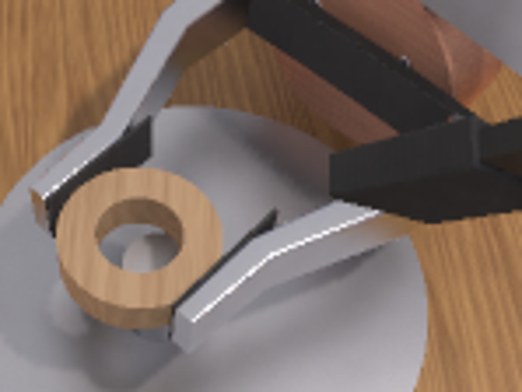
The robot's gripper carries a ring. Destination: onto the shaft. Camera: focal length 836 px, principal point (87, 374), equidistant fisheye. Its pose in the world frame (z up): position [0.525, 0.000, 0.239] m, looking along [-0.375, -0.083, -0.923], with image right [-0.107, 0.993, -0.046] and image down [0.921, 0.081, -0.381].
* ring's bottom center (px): (138, 258)
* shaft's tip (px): (161, 266)
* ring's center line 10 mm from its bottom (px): (139, 239)
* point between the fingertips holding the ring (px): (108, 269)
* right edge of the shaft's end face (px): (201, 267)
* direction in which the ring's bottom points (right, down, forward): [0.03, 0.38, 0.92]
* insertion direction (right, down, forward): [0.05, 0.38, 0.92]
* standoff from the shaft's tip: 3.5 mm
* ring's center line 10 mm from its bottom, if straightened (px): (138, 239)
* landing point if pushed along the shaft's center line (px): (138, 265)

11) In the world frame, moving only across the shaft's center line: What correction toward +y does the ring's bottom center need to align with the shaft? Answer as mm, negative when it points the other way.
+6.5

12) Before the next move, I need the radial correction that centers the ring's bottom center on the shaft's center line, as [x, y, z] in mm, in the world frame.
[-0.3, 6.5, 0.0]

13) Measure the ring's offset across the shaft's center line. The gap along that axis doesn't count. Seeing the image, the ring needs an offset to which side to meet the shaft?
The right

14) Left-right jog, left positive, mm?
-6.5 mm

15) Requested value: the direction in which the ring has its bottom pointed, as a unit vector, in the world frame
[0.00, -0.02, -1.00]
